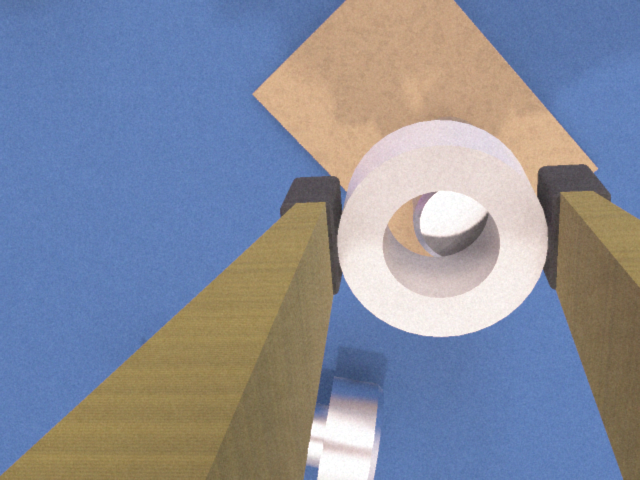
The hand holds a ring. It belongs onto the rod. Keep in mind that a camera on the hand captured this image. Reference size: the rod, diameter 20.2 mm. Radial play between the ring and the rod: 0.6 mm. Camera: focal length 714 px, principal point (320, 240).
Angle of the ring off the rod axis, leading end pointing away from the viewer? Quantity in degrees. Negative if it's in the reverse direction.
0.0
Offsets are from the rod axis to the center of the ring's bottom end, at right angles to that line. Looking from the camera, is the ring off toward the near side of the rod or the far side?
Near side
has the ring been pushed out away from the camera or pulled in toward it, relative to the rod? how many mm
pulled in toward the camera, 4 mm
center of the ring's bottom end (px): (436, 210)
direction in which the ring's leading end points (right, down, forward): [0.11, -0.39, 0.92]
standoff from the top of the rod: 2 mm
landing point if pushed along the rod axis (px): (436, 207)
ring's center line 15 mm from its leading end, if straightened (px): (439, 237)
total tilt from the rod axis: 0.0°
